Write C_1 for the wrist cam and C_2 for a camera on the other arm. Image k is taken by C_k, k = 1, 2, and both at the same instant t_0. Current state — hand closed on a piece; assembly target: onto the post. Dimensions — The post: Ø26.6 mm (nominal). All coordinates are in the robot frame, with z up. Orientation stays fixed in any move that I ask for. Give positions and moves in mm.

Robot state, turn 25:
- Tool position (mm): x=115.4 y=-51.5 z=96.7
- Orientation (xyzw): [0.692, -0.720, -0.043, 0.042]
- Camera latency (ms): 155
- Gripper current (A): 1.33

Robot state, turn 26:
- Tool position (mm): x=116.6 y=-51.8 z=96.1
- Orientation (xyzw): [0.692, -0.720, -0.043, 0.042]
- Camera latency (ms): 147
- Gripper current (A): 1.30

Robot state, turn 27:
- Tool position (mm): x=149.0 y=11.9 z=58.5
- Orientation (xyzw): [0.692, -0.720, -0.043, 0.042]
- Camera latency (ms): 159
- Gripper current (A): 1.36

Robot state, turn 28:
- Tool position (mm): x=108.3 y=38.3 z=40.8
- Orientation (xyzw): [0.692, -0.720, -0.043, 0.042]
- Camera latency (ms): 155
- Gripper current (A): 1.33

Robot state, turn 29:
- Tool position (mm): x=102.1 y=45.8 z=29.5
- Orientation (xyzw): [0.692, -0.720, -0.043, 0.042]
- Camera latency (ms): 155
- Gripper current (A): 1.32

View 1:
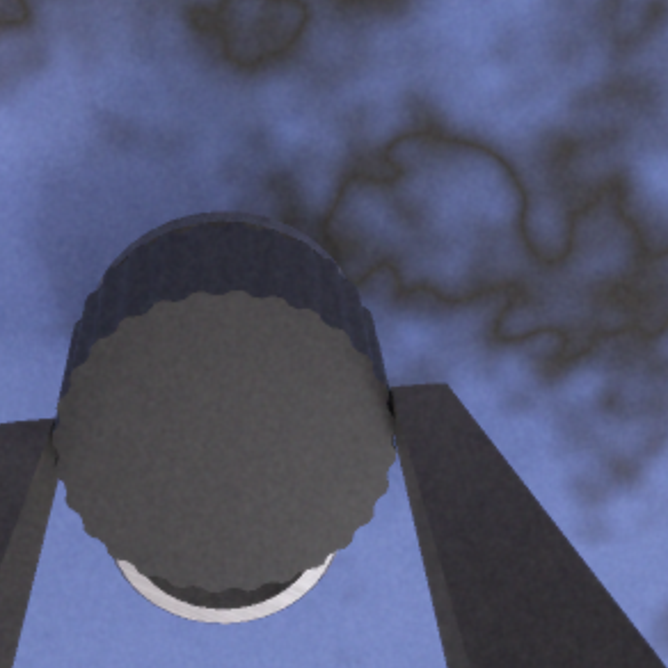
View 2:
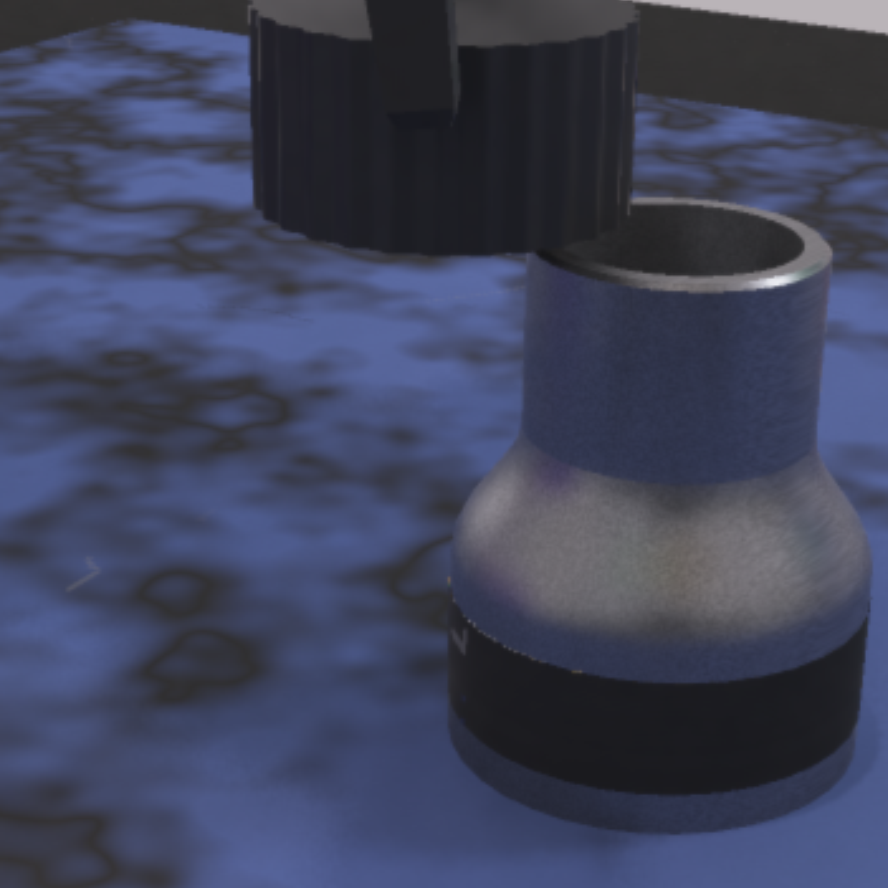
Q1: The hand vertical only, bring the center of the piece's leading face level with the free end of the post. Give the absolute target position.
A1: x=102.1 y=45.8 z=27.8
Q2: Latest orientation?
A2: [0.692, -0.720, -0.043, 0.042]
